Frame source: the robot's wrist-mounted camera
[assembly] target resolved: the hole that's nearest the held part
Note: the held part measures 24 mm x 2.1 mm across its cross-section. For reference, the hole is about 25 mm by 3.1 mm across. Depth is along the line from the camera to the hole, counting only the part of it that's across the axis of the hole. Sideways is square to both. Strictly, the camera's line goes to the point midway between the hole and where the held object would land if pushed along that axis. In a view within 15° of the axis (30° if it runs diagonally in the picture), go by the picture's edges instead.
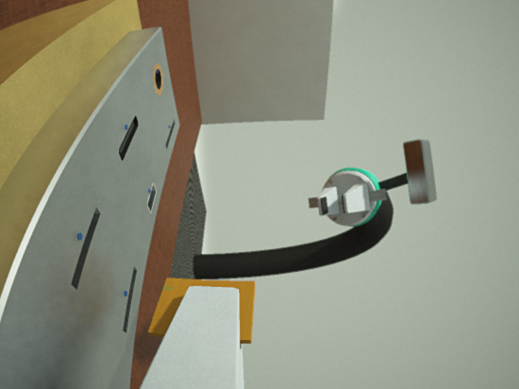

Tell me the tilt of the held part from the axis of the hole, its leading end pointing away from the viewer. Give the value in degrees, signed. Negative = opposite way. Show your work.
If it were straight, the held part would be seen about 71° from end-on
It's seen about 68° from end-on
Its tail end leans 71 - 68 = 3° toward the viewer, so its leading end points away from the viewer
Final answer: +3

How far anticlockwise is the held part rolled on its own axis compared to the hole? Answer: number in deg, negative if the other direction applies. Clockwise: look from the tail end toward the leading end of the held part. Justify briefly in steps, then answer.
Across its leading end, its midline runs from (148, 334) to (167, 279)
Matched to the hole, that would run from (152, 338) to (164, 274)
So it's rolled about 16° clockwise
Final answer: -16

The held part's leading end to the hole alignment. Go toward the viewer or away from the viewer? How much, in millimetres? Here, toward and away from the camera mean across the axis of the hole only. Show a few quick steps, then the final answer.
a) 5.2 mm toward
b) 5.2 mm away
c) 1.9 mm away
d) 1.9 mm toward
Leading end at (158, 305), hole at (129, 298)
Gap along the axis ≈ 11.5 mm
Pushed straight in, it lands at (127, 303)
Its miss has a component of 2.2 px toward the viewer
Scale that way ≈ 1.17 px/mm
Offset = 2.2 / 1.17 = 1.9 mm
Final answer: c
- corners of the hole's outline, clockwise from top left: (134, 266), (136, 270), (126, 333), (122, 330)
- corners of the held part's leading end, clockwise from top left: (166, 277), (167, 281), (149, 335), (147, 332)
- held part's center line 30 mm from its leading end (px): (247, 310)
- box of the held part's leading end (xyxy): [147, 277, 167, 335]
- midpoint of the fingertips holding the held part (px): (215, 296)
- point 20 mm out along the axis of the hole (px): (183, 300)
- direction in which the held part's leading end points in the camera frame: [-1.00, 0.01, 0.01]
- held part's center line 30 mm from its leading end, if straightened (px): (247, 304)
